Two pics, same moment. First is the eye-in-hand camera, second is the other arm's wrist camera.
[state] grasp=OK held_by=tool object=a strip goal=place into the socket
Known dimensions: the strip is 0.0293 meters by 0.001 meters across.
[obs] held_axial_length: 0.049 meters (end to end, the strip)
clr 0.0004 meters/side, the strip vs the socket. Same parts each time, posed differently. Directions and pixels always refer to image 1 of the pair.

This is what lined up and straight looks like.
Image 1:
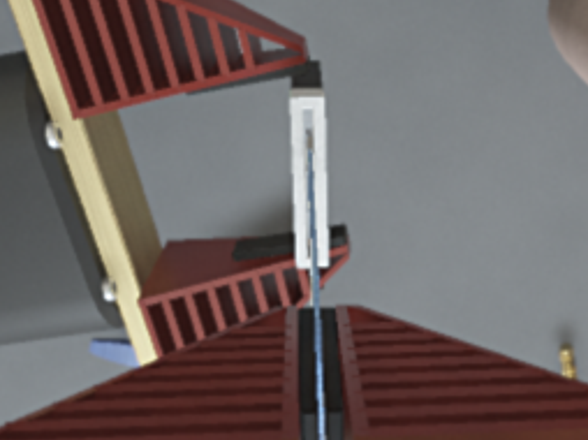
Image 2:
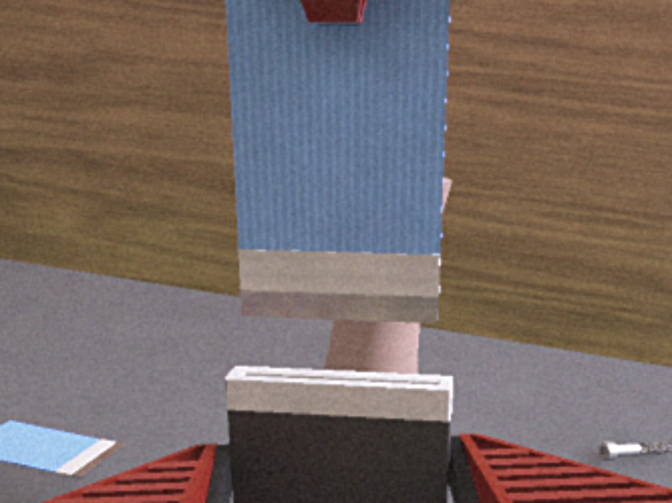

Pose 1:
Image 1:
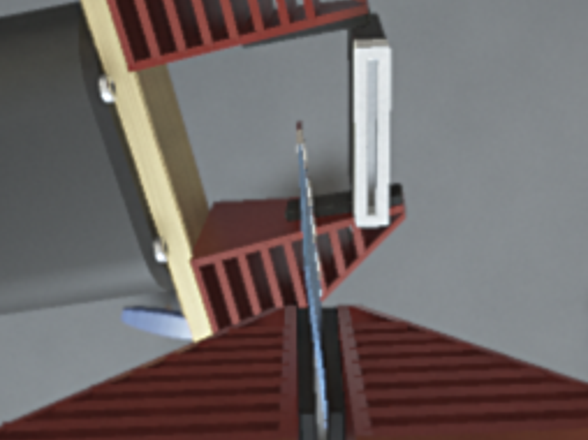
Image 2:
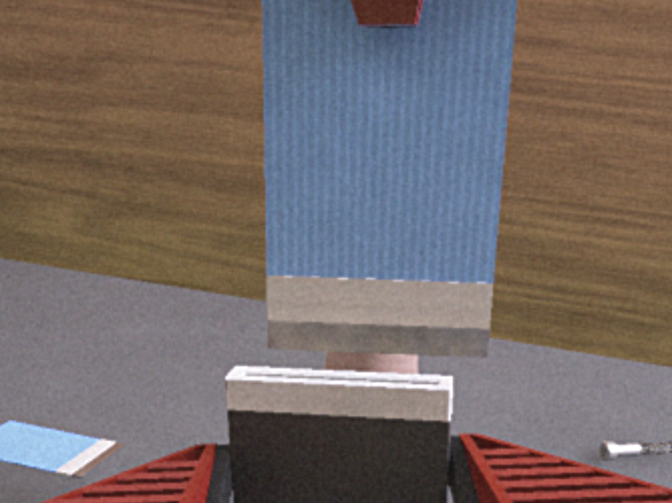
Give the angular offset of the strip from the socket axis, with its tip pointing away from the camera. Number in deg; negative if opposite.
-1

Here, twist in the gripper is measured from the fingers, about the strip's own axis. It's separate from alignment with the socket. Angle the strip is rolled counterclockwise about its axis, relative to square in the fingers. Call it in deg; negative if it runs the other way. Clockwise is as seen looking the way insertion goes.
5

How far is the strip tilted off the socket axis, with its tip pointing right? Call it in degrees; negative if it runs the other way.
0

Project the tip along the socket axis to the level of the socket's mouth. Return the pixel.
[307, 179]

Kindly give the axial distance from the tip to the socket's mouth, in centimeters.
0.82 cm

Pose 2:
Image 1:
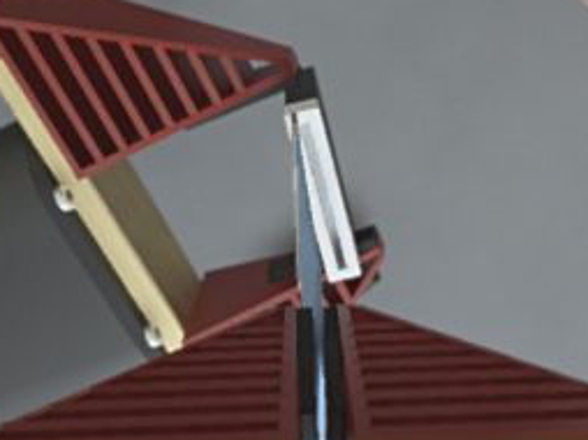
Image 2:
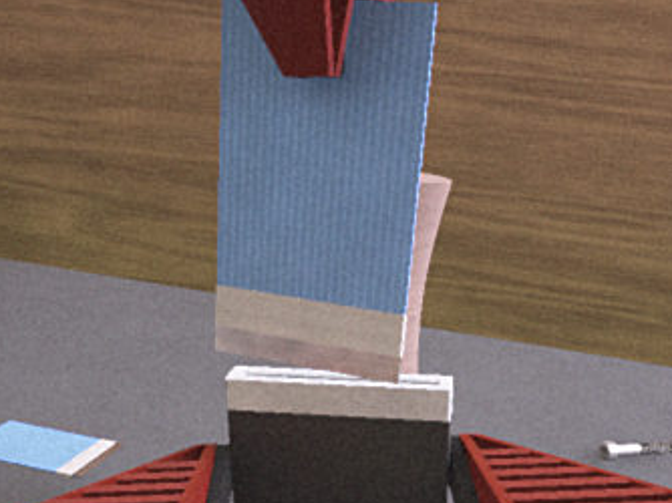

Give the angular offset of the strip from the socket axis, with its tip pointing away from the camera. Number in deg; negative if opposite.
-4

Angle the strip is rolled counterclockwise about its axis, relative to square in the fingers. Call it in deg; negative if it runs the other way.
0

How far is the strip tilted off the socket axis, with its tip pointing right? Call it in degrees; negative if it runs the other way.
-3

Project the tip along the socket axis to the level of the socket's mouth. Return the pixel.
[295, 182]

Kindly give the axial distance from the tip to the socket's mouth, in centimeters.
0.31 cm

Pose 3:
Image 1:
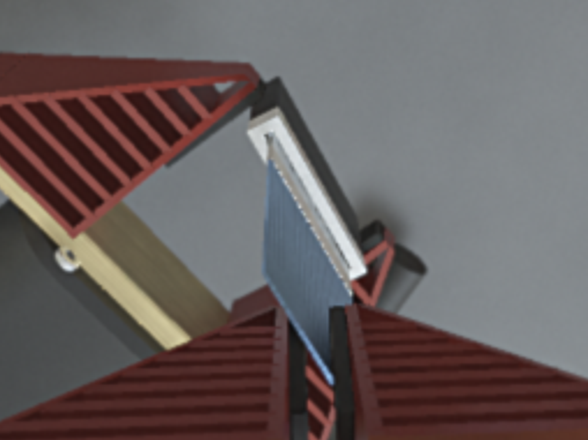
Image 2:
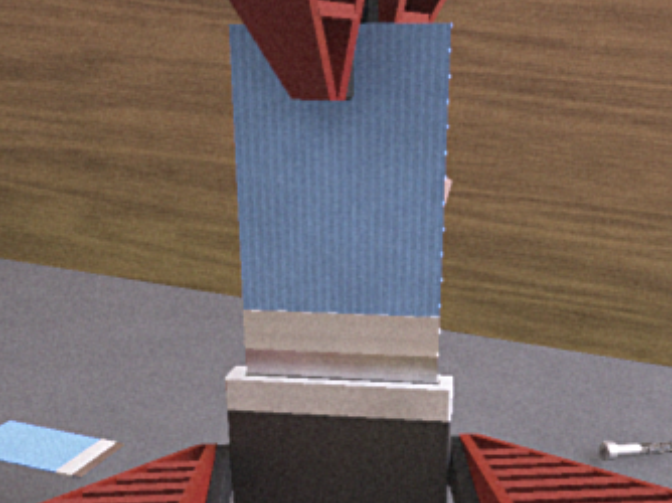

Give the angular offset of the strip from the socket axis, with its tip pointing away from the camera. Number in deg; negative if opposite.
0

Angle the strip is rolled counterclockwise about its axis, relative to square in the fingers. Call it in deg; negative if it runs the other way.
26

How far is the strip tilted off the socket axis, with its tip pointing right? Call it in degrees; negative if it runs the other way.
0

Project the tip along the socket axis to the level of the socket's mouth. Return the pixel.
[309, 205]

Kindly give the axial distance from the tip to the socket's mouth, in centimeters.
0.02 cm

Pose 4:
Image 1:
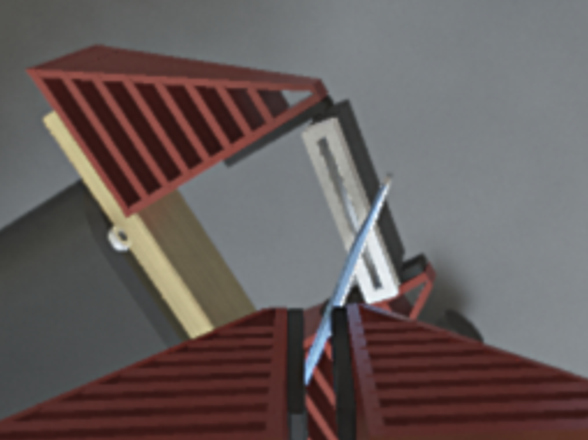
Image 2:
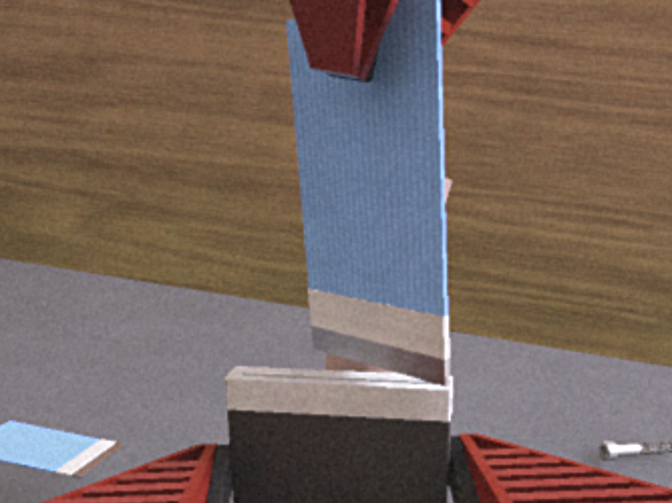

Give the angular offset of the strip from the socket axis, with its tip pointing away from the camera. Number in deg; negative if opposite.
3

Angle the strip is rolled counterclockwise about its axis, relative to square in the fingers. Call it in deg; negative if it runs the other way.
-21

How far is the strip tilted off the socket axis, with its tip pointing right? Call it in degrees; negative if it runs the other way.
2

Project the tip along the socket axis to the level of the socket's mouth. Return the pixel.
[363, 242]

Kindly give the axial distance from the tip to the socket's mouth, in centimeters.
0.21 cm

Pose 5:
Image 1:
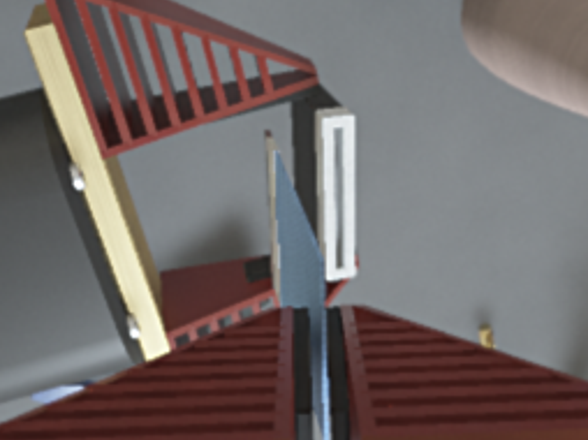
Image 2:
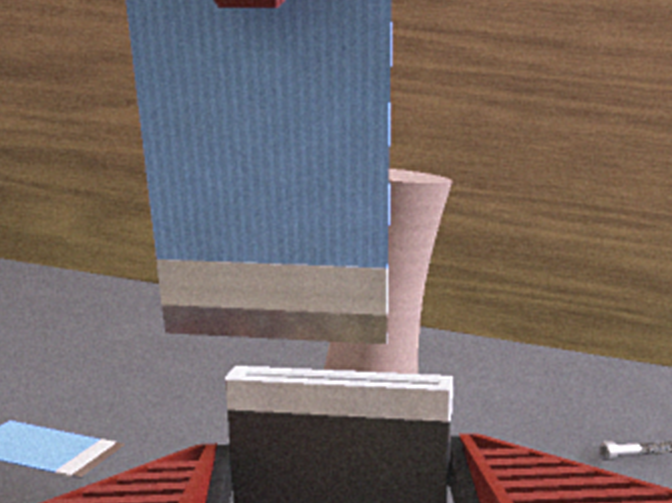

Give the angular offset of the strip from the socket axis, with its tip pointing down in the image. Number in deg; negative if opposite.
-1

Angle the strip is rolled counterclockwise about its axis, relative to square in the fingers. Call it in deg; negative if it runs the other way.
0

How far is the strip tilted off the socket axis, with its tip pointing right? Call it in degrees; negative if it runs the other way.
6

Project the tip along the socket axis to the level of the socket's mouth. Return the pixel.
[256, 184]

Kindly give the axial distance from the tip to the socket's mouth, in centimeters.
1.11 cm
